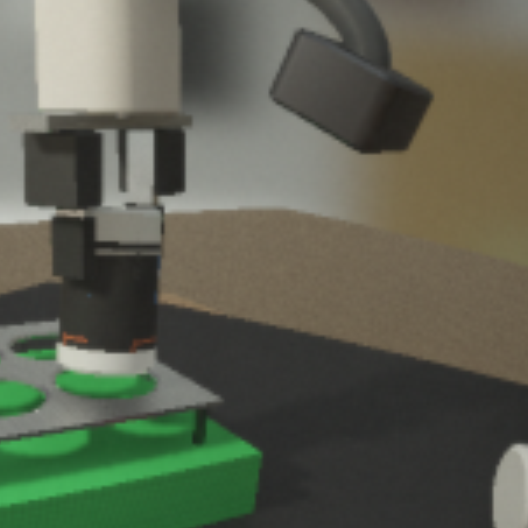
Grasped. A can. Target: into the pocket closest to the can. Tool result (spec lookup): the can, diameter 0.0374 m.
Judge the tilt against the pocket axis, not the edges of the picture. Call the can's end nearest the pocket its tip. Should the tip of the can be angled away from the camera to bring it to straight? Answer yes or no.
yes

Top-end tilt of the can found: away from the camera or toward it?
The top end is tilted 7° away from the camera.
